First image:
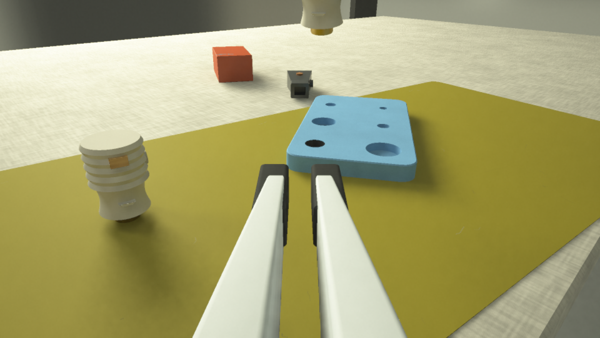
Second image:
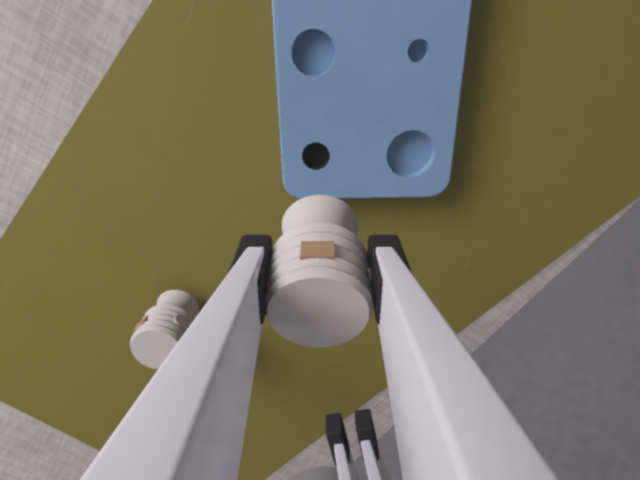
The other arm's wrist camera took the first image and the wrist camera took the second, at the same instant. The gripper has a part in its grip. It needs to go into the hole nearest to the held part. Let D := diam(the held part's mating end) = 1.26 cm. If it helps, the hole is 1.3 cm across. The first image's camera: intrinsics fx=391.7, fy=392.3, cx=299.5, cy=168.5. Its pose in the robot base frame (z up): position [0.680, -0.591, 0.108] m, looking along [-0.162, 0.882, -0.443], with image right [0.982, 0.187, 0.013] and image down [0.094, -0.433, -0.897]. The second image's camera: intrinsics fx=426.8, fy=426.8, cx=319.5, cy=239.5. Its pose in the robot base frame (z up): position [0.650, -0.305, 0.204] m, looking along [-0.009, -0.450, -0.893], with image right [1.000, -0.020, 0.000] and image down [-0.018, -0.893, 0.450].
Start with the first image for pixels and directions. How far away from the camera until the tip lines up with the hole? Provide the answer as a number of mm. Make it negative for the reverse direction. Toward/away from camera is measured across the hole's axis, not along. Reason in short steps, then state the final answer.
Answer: The first image: tip at (321, 32), hole at (314, 143)
The second image: tip at (320, 217), hole at (315, 156)
Let g be the gap along the axis, d the offset away from the first image's camera, and s the offset to the right in the first image
s ≈ 1.9 mm
In the first image it looks 62.9 mm out along the axis: 0.92 g + 0.38 d = 62.9
In the second image it looks 19.0 mm out along the axis: 0.27 g - 0.95 d - 0.18 s = 19.0
Solving: g = 68.7 mm, d = -0.8 mm
Final answer: 0.8
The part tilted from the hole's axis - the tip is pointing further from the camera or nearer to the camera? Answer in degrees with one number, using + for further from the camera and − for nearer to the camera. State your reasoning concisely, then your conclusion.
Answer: If it were straight, the part would be seen about 83° from end-on
It's seen about 72° from end-on
Its tail end leans 83 - 72 = 11° nearer to the camera, so its tip points further from the camera
Final answer: 11
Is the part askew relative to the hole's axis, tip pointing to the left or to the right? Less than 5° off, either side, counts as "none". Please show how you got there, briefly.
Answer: Tip at (321, 32)
10 mm back along its center line: (321, 13)
If it were straight, that would be at (322, 13)
The difference has a component of 0.8 px to the left
At about 1.81 px/mm, that's 0.8 / 1.81 = 0.4 mm
Its tail end leans asin(0.4 / 10) = 2° that way, so its tip points to the right
Final answer: none
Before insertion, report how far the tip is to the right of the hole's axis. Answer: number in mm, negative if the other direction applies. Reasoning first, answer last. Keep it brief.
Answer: Tip at (321, 32), hole at (314, 143)
Gap along the axis ≈ 68.5 mm
Pushed straight in, it lands at (317, 144)
Its miss has a component of 2.9 px to the right
Scale that way ≈ 1.55 px/mm
Offset = 2.9 / 1.55 = 1.9 mm
Final answer: 1.9
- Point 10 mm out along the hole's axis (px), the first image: (315, 128)
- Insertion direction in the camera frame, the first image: [-0.01, 0.90, 0.44]
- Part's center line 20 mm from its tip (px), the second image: (319, 258)
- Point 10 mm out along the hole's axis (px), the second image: (315, 162)
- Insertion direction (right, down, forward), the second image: [0.00, -0.45, 0.89]
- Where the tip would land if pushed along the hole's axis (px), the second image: (320, 157)
